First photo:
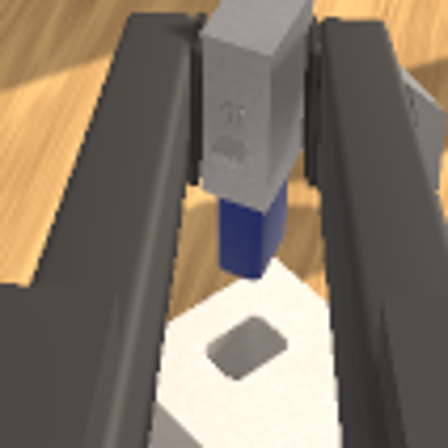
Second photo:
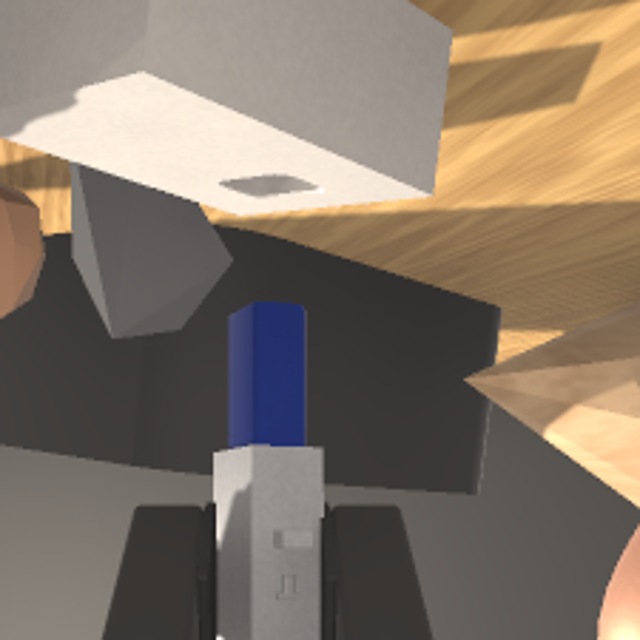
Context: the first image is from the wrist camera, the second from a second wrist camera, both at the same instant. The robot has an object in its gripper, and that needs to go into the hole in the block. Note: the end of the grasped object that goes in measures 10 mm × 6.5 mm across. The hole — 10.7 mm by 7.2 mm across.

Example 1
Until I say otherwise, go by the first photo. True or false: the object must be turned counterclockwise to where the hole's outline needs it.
False
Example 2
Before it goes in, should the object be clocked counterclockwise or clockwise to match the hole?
clockwise
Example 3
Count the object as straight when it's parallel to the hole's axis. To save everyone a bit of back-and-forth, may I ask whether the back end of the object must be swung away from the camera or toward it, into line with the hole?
Away
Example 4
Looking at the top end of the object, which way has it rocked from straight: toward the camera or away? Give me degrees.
Toward the camera, 6°
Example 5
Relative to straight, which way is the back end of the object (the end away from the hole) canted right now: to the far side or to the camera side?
Camera side
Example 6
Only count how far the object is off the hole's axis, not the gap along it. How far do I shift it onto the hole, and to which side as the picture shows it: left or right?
1.6 mm to the right
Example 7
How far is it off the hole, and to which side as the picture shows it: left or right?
1.6 mm to the left
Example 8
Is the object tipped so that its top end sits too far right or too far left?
left
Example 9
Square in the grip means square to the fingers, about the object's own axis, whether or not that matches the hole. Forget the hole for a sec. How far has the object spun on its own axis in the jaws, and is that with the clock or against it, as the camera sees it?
23 degrees with the clock
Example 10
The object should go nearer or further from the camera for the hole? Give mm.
Nearer, 5.4 mm.
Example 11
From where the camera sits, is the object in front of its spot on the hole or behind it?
behind
